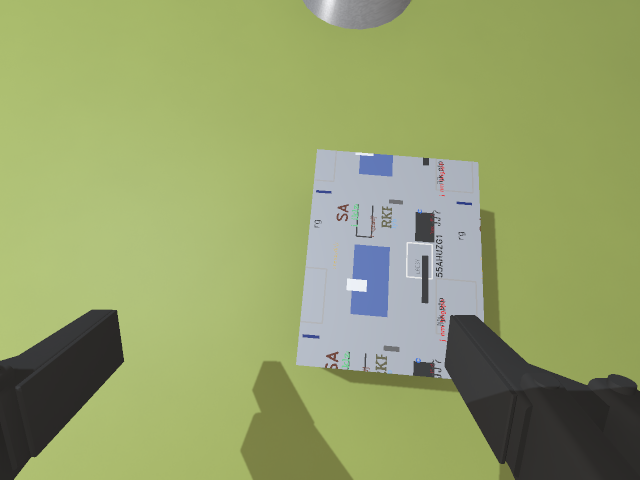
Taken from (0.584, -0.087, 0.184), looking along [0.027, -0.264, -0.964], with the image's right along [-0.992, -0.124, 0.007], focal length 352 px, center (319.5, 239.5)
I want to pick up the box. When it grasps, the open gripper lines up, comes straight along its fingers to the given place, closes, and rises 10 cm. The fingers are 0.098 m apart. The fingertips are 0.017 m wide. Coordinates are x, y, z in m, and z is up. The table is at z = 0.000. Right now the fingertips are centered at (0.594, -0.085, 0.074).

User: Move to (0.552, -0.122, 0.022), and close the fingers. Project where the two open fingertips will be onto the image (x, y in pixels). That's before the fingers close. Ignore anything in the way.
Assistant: (289, 266) and (498, 269)

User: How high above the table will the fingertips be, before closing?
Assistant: 0.022 m

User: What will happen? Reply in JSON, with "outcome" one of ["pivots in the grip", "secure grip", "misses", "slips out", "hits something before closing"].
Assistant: {"outcome": "secure grip"}

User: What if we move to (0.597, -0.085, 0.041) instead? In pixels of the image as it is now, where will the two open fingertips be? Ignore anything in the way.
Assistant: (156, 335) and (408, 338)

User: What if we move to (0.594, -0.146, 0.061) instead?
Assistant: (182, 171) and (439, 175)

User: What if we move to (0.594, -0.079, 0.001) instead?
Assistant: (196, 348) and (394, 351)
